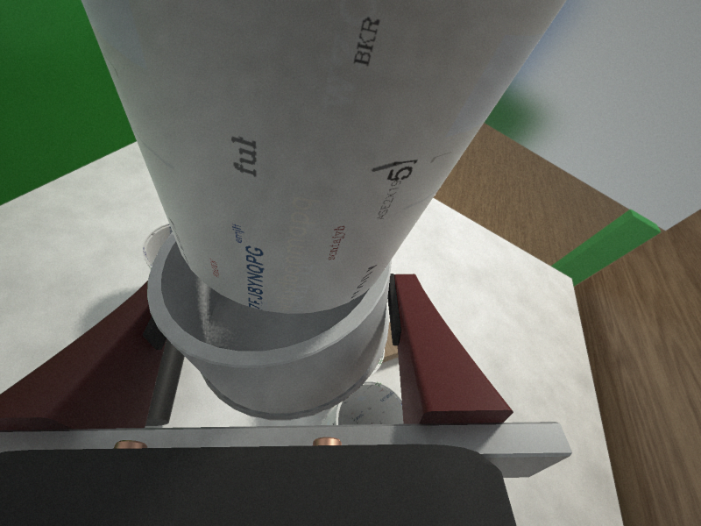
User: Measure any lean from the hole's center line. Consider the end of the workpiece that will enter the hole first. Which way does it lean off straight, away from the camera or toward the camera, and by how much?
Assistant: Away from the camera, 4.8°
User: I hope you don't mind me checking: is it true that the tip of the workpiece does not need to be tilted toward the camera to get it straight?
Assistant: No
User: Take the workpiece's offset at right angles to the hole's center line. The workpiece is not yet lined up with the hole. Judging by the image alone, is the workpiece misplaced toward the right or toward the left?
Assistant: Toward the right
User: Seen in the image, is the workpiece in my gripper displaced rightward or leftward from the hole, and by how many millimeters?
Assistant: Rightward, 6.8 mm
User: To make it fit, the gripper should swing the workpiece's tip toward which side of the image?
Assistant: Right
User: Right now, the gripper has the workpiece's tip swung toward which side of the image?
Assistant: Left
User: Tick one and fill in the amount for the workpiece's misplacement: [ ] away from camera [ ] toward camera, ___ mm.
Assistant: Away from camera, 1.0 mm
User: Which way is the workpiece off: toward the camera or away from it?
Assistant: Away from the camera, 1.0 mm.
